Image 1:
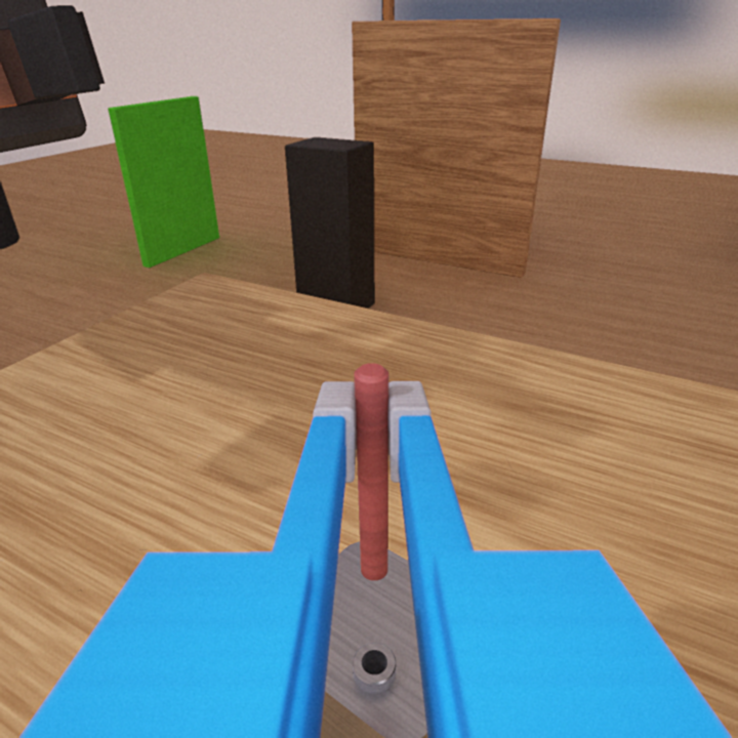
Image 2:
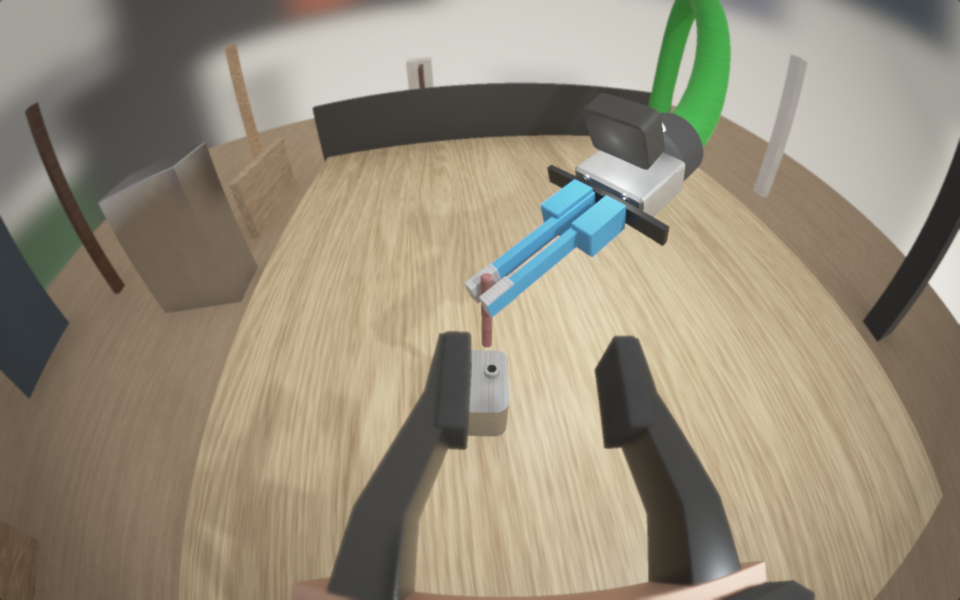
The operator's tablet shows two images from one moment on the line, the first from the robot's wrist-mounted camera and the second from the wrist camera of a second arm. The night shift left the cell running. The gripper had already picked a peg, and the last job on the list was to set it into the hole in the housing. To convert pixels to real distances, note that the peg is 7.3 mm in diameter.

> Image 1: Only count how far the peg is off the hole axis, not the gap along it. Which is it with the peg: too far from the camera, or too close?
Too far from the camera, 4.2 mm.
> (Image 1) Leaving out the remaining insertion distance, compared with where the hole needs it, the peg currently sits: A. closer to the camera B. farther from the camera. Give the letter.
B
